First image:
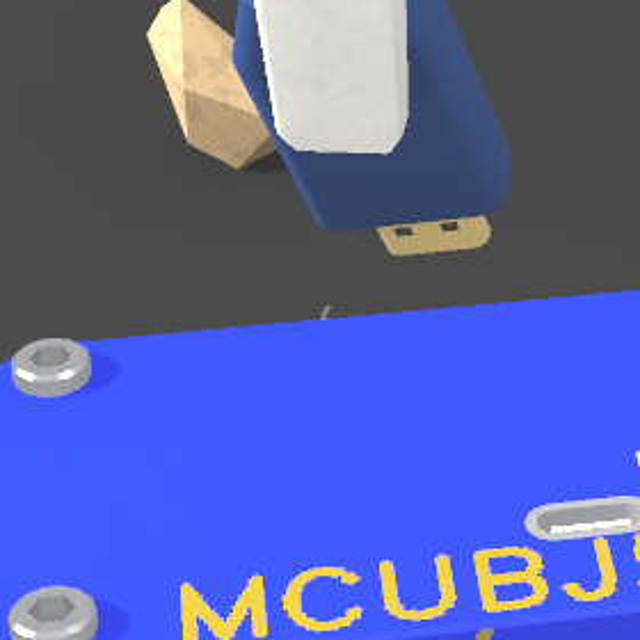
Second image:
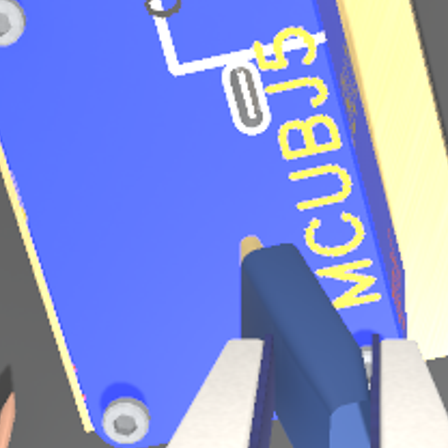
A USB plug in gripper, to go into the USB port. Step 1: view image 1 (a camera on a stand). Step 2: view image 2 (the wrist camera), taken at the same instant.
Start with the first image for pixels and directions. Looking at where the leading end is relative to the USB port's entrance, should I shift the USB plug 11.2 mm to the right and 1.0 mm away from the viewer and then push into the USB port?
Not yet. Swing the USB plug's tail end 13° to the right and 22° away from the viewer, pivoting on its leading end. Twist it 13° anticlockwise, as seen from its tail end. Then make that move, and push it straight in.
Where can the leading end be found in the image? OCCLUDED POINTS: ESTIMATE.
(439, 240)
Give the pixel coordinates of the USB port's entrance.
(590, 518)
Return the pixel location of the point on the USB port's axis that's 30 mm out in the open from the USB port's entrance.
(583, 210)
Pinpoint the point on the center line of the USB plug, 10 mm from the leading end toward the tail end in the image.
(403, 164)
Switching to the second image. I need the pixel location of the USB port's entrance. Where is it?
(246, 97)
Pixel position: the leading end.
(248, 263)
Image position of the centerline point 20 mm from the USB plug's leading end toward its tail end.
(307, 365)
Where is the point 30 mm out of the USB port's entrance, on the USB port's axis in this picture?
(224, 183)
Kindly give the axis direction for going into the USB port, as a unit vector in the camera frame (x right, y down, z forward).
[0.00, -0.27, 0.96]
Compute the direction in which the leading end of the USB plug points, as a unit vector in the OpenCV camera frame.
[-0.39, -0.42, 0.82]
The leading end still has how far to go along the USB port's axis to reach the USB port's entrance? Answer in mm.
28.3 mm
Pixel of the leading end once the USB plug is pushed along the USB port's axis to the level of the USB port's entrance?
(265, 172)
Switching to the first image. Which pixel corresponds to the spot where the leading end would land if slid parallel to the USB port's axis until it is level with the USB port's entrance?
(455, 531)
